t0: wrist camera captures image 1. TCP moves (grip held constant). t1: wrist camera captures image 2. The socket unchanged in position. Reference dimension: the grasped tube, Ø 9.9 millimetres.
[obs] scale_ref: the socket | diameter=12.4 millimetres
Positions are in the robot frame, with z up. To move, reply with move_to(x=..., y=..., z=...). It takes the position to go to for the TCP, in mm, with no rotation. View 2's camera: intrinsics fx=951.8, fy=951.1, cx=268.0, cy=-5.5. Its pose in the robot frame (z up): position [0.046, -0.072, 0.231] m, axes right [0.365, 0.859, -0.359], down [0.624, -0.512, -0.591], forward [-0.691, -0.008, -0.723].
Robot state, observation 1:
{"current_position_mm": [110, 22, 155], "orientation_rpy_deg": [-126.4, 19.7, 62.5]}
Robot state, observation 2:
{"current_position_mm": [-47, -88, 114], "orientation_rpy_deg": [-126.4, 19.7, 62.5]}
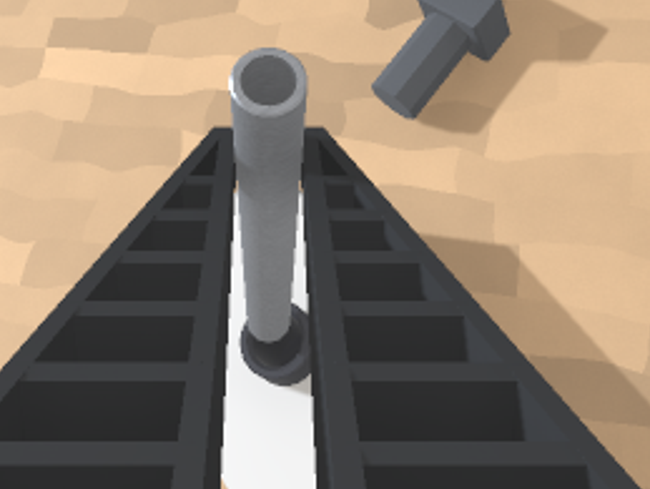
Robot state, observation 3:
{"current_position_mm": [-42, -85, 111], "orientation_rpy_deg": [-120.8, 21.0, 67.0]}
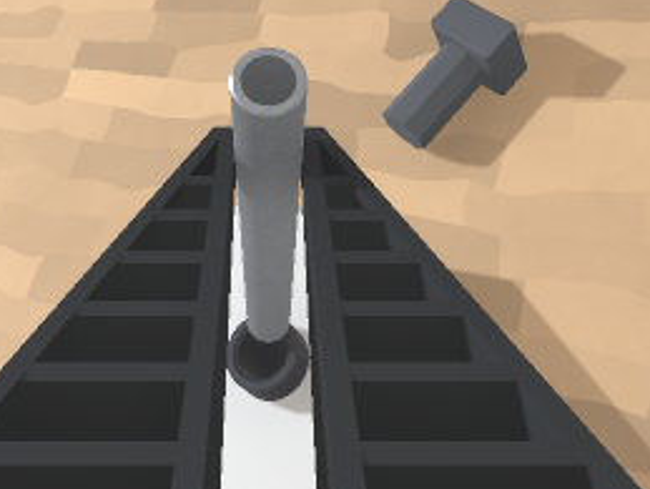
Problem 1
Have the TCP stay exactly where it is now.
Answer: move_to(x=-42, y=-85, z=111)
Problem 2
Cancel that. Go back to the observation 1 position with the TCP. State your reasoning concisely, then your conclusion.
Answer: Now at [-42, -85, 111]
Move by [152, 107, 44]
x: -42 + 152 = 110
y: -85 + 107 = 22
z: 111 + 44 = 155
Answer: move_to(x=110, y=22, z=155)
